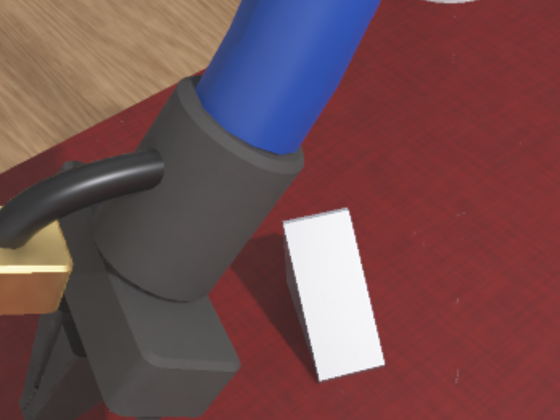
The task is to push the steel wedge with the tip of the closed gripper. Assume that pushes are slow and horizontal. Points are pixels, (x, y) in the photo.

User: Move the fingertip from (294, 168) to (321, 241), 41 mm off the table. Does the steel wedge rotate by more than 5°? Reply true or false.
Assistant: false
